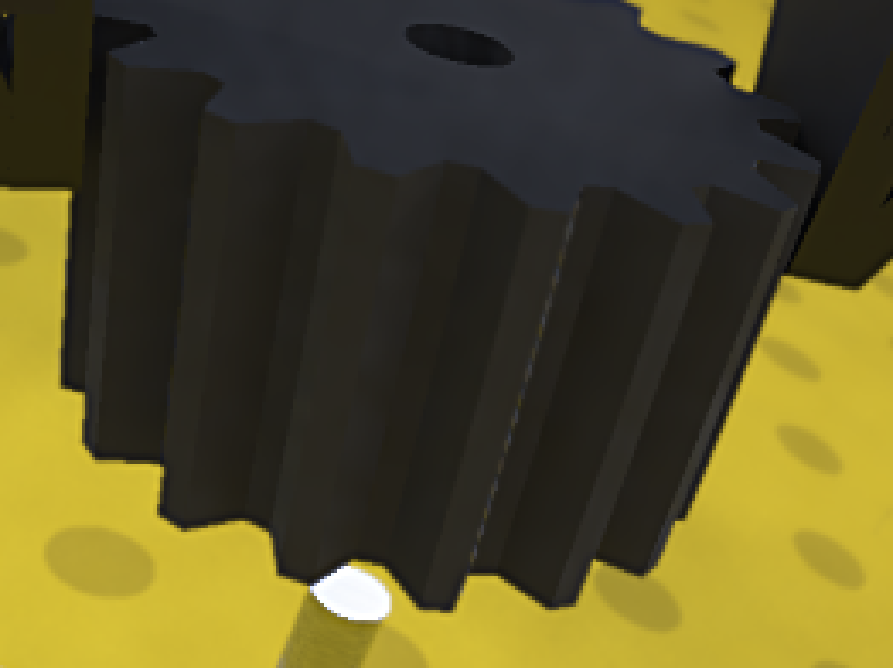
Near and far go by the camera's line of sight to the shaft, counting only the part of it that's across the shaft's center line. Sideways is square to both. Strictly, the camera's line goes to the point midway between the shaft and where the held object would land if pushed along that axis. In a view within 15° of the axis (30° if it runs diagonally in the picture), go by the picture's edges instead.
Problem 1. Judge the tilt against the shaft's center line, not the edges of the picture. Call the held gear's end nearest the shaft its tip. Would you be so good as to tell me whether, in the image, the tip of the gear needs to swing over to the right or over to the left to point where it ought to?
It needs to swing 7° over to the left.
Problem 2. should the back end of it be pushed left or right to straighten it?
right
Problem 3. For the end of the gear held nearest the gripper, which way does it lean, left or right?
left
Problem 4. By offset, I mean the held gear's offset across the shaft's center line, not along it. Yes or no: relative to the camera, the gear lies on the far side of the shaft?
No
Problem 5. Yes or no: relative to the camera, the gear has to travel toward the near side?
No
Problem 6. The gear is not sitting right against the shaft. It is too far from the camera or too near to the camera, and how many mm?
Too near to the camera, by 1 mm.
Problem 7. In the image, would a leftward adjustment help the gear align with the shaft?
No
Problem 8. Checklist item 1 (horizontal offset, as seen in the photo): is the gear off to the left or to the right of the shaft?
Left
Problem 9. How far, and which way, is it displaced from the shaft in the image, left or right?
2 mm left
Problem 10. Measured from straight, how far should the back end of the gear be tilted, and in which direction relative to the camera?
3°, away from the camera
